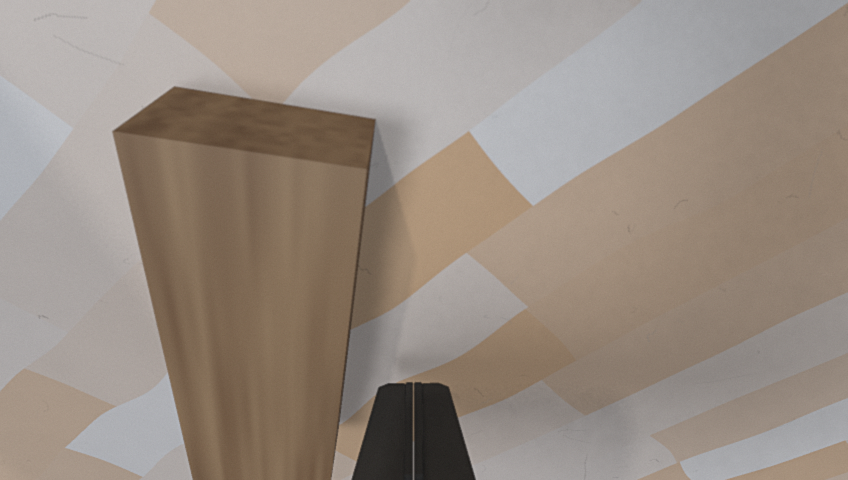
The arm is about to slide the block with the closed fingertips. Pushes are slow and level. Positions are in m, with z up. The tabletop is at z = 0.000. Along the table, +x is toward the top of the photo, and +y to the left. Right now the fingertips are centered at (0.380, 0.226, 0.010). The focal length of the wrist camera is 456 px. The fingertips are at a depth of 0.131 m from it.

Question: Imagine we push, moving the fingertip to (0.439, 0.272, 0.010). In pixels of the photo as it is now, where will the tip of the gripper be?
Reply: (194, 223)

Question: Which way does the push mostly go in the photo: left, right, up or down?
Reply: left

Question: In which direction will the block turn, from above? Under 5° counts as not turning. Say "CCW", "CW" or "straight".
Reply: CCW

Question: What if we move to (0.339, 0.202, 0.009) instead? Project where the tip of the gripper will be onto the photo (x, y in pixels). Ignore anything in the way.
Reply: (484, 462)
